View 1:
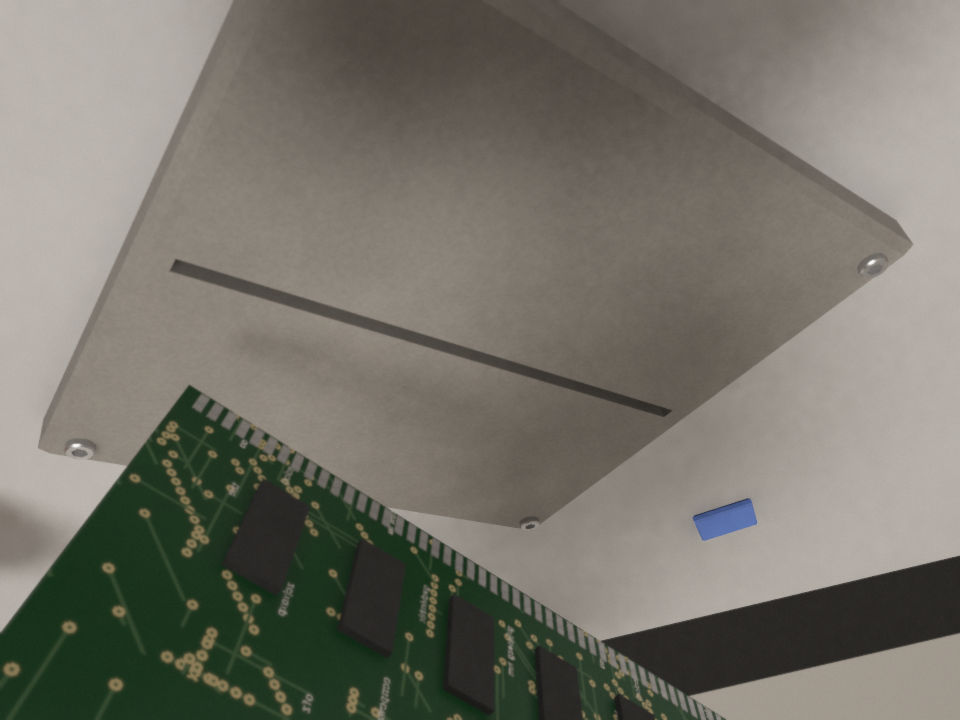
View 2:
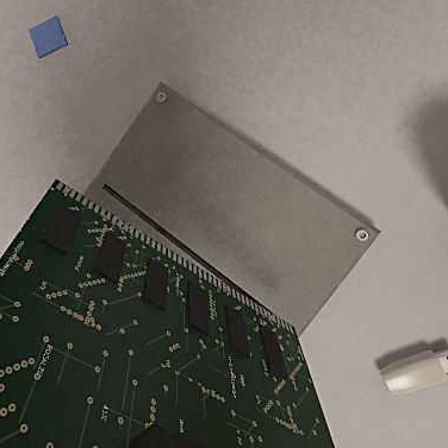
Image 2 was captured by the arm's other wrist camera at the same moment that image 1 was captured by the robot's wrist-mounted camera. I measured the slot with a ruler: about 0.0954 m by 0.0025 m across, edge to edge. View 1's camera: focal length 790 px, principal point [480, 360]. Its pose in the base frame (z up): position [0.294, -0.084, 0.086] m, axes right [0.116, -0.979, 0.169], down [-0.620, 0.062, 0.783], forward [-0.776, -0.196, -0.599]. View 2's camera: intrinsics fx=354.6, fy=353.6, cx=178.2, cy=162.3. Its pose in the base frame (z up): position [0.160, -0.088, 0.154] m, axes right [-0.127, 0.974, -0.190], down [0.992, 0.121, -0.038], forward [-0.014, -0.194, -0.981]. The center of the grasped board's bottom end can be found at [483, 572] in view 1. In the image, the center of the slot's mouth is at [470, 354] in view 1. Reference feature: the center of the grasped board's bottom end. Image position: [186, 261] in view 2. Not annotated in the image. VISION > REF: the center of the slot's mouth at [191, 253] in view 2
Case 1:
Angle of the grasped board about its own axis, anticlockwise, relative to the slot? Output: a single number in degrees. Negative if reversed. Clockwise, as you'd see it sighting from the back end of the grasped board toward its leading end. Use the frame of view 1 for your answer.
-5

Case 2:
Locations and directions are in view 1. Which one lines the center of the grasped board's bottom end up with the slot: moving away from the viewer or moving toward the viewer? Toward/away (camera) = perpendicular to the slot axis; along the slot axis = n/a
Toward

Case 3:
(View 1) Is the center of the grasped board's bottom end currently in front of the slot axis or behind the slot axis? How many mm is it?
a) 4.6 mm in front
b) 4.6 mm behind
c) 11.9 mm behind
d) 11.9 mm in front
b

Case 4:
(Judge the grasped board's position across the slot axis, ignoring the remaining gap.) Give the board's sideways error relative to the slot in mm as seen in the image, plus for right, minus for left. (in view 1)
-4.4 mm

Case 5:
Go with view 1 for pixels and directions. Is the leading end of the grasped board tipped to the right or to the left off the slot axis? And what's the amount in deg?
7° right

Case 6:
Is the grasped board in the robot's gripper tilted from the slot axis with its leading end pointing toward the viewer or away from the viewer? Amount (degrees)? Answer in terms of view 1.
28° away

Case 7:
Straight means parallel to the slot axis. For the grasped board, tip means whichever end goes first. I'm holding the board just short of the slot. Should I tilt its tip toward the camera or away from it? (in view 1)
Toward the camera.

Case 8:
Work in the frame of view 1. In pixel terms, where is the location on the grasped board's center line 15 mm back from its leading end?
[482, 653]

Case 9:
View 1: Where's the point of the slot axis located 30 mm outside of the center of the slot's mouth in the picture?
[504, 521]

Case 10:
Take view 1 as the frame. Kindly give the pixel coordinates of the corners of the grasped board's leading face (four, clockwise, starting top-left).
[206, 394], [714, 711], [707, 717], [200, 403]

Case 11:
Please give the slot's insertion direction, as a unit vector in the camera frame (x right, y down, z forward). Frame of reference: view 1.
[-0.17, -0.78, 0.60]

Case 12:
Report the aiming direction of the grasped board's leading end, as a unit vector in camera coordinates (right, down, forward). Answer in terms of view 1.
[0.01, -0.43, 0.90]

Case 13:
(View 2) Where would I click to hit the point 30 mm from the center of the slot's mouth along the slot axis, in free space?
[177, 272]

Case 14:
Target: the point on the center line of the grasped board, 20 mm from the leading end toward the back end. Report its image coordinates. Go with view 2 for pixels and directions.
[187, 313]

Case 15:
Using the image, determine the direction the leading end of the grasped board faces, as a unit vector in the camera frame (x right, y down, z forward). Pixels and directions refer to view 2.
[0.01, -0.43, 0.90]

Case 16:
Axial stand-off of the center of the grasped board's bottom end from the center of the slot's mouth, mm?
34.9 mm

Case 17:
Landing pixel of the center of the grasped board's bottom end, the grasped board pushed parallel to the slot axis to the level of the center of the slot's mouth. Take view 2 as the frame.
[200, 241]

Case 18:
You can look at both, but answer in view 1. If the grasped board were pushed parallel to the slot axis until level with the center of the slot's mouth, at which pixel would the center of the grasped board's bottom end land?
[447, 375]
